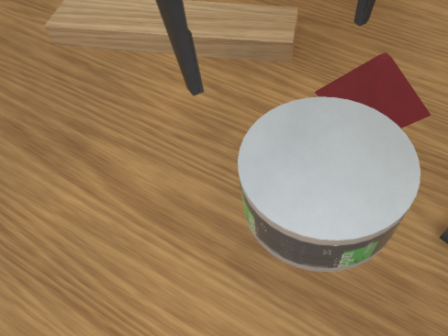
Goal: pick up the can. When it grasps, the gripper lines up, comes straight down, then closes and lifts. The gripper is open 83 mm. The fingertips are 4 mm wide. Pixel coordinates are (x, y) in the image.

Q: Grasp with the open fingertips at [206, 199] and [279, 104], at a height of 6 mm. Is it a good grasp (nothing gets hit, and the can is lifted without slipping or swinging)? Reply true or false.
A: false
